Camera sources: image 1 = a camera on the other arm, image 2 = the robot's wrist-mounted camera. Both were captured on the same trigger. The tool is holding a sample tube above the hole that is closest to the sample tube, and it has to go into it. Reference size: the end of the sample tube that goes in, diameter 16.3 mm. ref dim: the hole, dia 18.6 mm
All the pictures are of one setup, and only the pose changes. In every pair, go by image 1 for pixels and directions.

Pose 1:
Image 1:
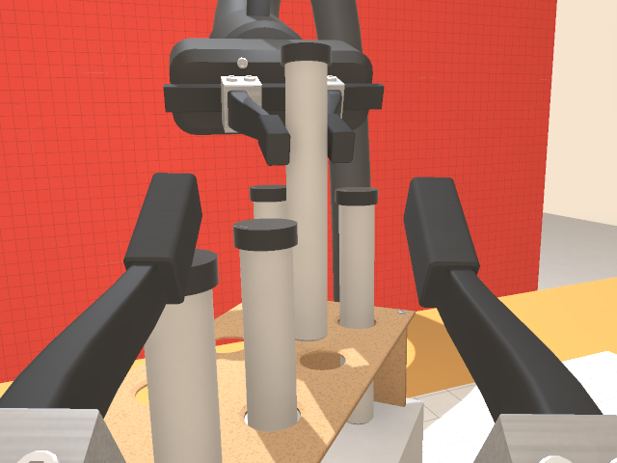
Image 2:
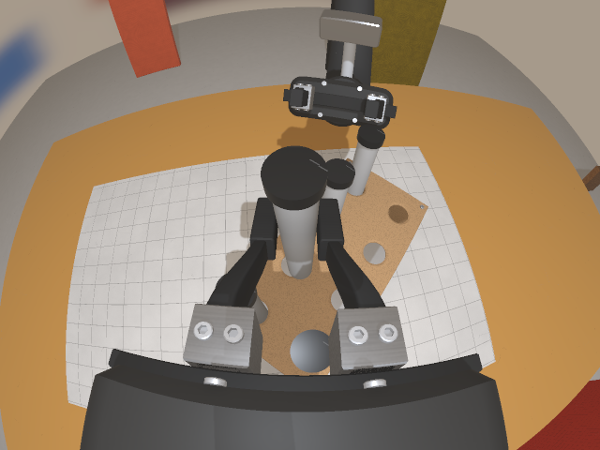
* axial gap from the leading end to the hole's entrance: 7.7 mm

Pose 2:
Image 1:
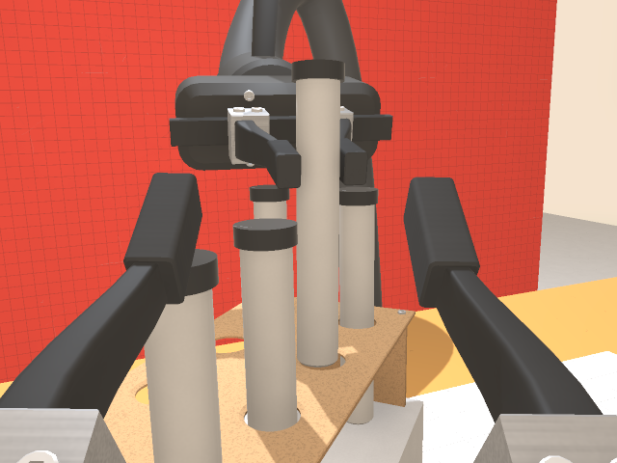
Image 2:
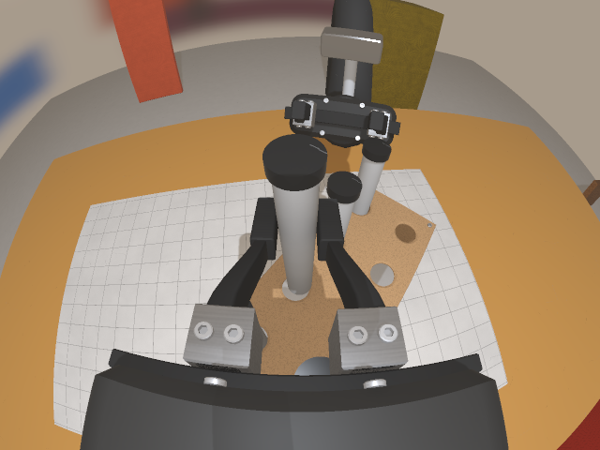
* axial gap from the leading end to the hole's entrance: 0.5 mm
